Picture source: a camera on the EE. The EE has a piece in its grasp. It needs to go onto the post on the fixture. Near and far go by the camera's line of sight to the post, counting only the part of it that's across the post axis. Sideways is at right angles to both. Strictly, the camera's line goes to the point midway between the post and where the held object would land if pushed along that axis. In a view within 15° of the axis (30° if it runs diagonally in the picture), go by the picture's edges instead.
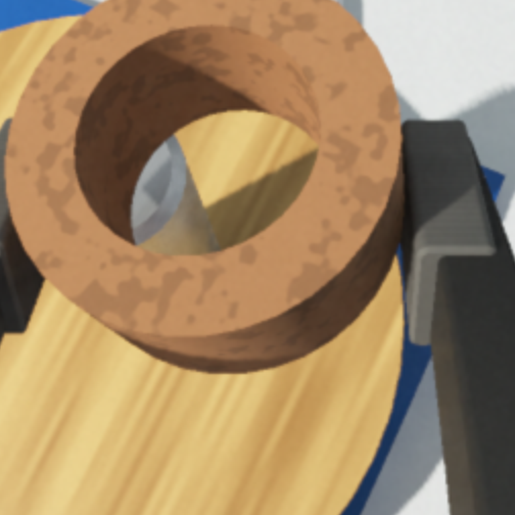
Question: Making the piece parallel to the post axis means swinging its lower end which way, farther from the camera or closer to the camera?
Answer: Farther
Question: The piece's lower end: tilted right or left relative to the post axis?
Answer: Right
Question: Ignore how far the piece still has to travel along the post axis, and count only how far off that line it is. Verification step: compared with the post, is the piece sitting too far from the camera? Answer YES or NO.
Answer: NO
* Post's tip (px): (105, 172)
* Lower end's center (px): (232, 205)
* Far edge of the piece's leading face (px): (167, 77)
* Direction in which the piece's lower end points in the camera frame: [0.10, 0.44, 0.89]
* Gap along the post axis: 0.020 m
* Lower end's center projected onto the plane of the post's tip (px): (246, 251)
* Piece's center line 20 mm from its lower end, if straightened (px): (214, 142)
